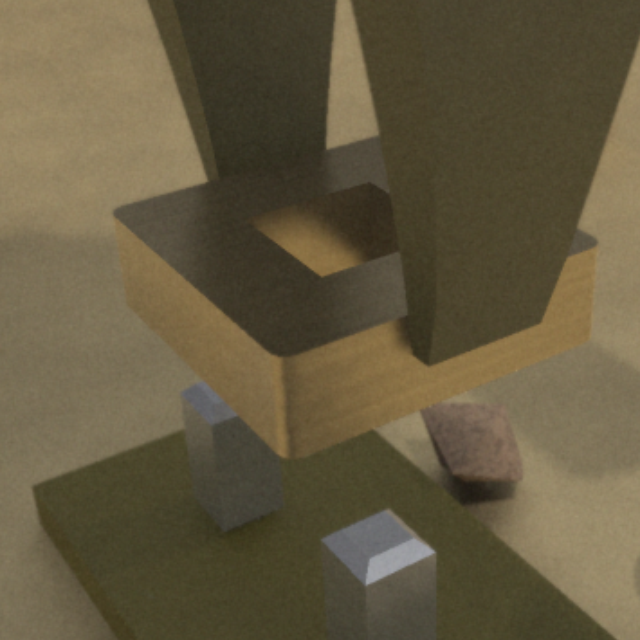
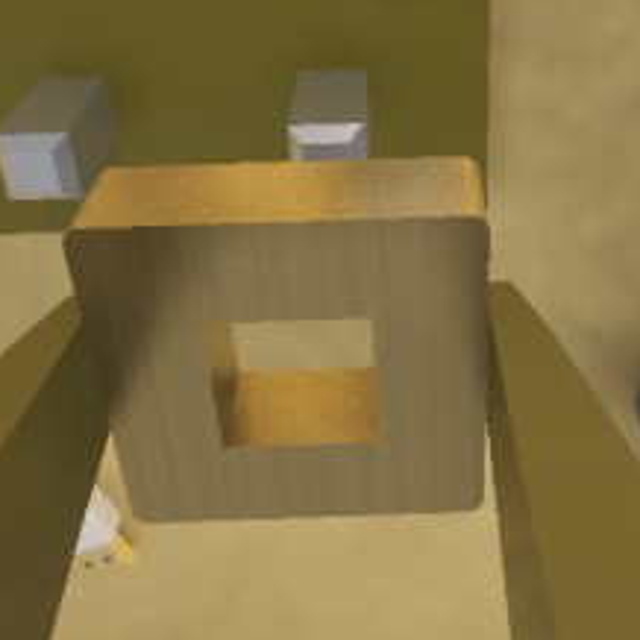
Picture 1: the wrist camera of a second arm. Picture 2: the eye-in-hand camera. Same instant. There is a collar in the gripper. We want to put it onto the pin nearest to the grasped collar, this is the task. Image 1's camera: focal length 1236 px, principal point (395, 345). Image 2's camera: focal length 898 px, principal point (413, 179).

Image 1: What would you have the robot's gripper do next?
It's lined up and straight, so push it straight on.

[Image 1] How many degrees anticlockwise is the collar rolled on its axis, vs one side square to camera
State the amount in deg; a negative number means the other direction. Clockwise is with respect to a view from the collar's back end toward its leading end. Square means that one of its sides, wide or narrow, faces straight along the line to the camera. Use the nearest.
30.9

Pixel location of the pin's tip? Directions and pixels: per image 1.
(377, 533)

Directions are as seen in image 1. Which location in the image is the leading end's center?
(351, 319)

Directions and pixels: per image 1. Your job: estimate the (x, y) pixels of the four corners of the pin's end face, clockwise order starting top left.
(340, 529), (384, 510), (414, 538), (369, 558)

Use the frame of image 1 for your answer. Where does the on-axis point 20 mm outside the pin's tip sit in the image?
(372, 406)

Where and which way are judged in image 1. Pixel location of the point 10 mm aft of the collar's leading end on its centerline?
(348, 242)

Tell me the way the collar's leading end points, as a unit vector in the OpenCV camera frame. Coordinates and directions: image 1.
[0.02, 0.85, 0.53]

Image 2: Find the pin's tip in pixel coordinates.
(326, 164)

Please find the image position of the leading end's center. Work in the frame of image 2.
(303, 313)

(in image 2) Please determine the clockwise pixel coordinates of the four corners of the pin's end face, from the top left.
(301, 144), (349, 142), (351, 184), (305, 185)

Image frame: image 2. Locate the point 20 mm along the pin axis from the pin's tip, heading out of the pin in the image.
(317, 239)

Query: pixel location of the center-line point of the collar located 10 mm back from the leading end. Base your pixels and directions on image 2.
(295, 372)

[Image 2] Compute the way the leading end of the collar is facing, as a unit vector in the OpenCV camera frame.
[-0.02, -0.49, 0.87]

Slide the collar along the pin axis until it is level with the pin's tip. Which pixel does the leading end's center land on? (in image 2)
(322, 175)

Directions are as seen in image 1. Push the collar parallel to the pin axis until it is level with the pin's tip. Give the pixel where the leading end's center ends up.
(361, 536)
